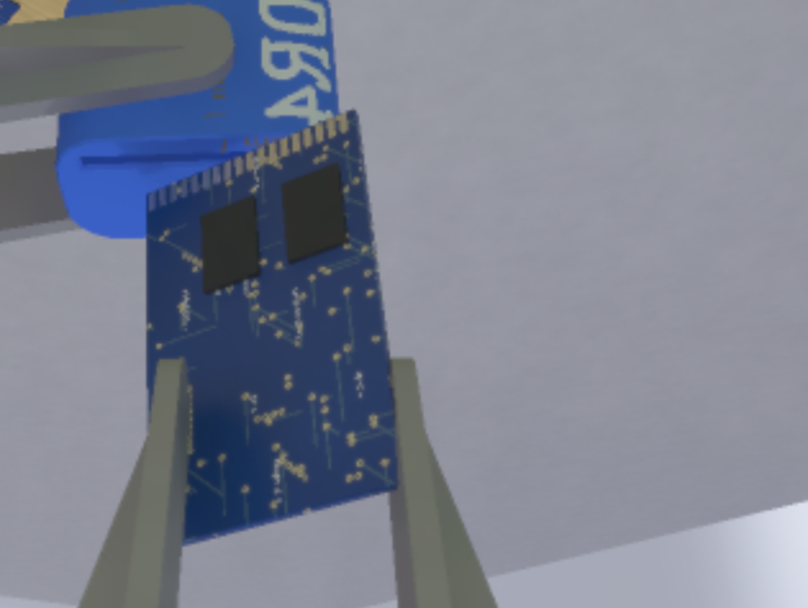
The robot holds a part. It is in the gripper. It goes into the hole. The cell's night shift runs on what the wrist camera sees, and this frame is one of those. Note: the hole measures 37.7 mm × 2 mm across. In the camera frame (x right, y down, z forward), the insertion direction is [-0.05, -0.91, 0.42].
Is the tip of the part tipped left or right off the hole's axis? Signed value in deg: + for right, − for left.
-1
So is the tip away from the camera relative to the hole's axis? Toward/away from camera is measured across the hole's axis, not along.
no
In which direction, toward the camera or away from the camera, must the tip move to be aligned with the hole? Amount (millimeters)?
away, 3.3 mm
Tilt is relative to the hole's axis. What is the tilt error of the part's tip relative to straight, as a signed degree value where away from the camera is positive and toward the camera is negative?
+3°
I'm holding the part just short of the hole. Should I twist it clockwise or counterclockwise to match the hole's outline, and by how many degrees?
Clockwise, 27 degrees.
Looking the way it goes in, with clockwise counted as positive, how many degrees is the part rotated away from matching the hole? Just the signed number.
-27
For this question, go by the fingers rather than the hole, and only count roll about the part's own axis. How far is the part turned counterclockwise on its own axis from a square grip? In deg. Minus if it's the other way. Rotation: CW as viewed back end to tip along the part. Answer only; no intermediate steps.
27
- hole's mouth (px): (198, 159)
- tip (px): (248, 155)
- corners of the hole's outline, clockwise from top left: (79, 159), (315, 151), (315, 159), (81, 167)
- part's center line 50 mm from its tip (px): (266, 433)
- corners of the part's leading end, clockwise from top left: (145, 193), (354, 107), (358, 114), (151, 199)
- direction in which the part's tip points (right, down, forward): [-0.07, -0.88, 0.47]
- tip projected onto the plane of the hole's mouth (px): (247, 145)
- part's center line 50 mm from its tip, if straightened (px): (258, 442)
